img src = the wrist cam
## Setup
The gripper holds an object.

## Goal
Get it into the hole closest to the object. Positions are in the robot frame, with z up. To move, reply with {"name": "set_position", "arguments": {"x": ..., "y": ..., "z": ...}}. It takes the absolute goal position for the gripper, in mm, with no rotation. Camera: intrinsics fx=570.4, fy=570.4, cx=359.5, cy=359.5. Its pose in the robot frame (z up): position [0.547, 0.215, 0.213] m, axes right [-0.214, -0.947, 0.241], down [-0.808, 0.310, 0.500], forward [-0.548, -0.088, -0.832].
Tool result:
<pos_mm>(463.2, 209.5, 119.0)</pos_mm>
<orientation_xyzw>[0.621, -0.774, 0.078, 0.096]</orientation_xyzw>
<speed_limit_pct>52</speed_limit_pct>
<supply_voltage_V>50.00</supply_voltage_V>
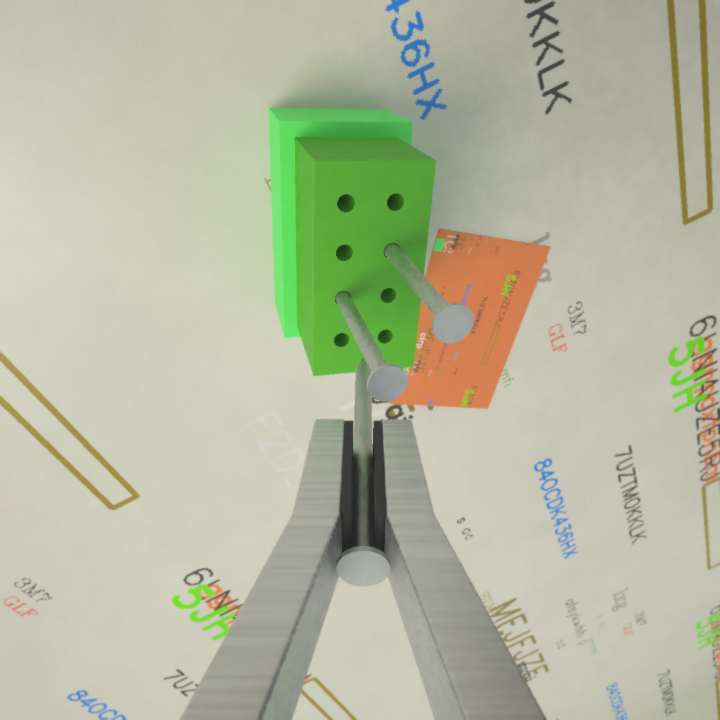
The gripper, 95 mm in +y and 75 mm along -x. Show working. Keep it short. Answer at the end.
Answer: Now at (463.2, 209.5, 119.0)
Move by (-75.0, 95.0, 0.0)
x: 463.2 - 75.0 = 388.2
y: 209.5 + 95.0 = 304.5
z: 119.0 + 0.0 = 119.0
Answer: {"name": "set_position", "arguments": {"x": 388.2, "y": 304.5, "z": 119.0}}
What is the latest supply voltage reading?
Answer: 50.00 V
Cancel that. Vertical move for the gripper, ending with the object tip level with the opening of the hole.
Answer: {"name": "set_position", "arguments": {"x": 463.2, "y": 209.5, "z": 103.8}}
